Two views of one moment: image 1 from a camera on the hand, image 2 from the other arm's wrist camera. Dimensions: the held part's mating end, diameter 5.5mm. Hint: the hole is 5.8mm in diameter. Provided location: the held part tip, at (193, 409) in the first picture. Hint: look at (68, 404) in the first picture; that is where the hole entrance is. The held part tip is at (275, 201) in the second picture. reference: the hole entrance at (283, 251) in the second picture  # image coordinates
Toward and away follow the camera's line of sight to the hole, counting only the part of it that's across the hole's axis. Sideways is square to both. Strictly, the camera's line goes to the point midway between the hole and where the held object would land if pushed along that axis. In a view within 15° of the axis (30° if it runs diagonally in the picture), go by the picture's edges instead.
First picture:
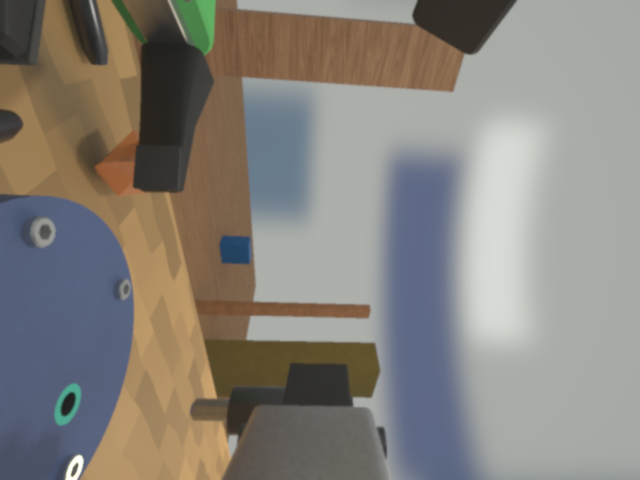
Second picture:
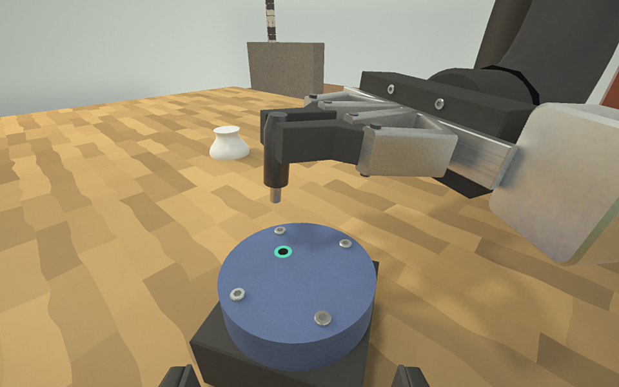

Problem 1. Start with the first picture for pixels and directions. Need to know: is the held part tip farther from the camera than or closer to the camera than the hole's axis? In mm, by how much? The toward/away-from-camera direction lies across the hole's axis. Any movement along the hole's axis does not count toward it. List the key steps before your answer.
The first picture: tip at (193, 409), hole at (68, 404)
The second picture: tip at (275, 201), hole at (283, 251)
Let g be the gap along the axis, d the offset away from the first picture's camera, and s the offset downward in the first picture
s ≈ 1.1 mm
In the first picture it looks 28.3 mm out along the axis: 0.86 g + 0.5 d = 28.3
In the second picture it looks -2.2 mm across the axis (right is positive): -0.91 d + 0.42 s = -2.2
Solving: g = 31.2 mm, d = 2.9 mm
So: Farther, 2.9 mm
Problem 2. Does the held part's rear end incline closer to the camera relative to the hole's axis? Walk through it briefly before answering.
If it were straight, the held part would be seen about 75° from end-on
It's seen about 70° from end-on
Its rear end leans 75 - 70 = 5° closer to the camera, so its tip points farther from the camera
So: Yes
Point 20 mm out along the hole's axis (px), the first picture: (147, 404)
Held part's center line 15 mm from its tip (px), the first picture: (247, 410)
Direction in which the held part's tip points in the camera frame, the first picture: [-1.00, -0.01, 0.03]
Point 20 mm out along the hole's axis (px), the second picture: (281, 221)
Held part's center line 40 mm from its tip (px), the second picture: (278, 121)
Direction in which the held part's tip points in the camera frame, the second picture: [-0.09, 0.85, 0.51]
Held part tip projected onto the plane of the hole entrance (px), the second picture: (278, 249)
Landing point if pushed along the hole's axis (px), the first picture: (73, 408)
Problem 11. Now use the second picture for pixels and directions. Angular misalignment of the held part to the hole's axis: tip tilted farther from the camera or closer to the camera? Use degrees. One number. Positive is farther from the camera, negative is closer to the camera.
2
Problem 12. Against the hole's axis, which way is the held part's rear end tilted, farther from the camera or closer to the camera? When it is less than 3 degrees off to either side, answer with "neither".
neither
